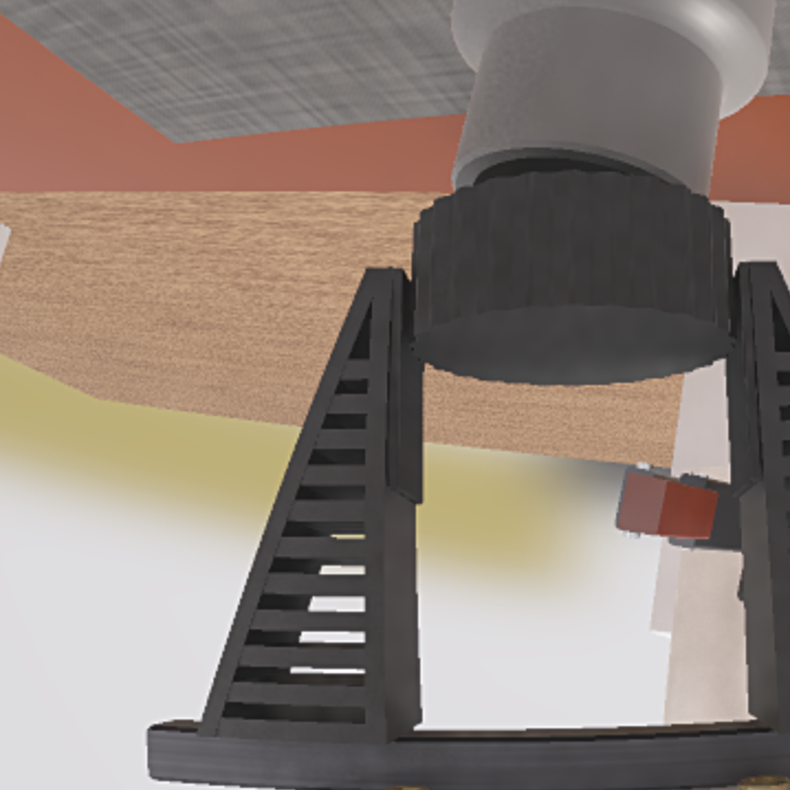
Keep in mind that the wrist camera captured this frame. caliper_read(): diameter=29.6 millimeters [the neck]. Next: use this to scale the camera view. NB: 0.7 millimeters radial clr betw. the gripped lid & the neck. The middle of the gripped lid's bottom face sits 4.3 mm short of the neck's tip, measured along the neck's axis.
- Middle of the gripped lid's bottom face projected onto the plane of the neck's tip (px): [578, 200]
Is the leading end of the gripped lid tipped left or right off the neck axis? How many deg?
10° left
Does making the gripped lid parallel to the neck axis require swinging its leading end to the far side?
Yes
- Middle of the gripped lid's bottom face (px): [571, 234]
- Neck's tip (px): [576, 207]
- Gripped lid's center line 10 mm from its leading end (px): [572, 321]
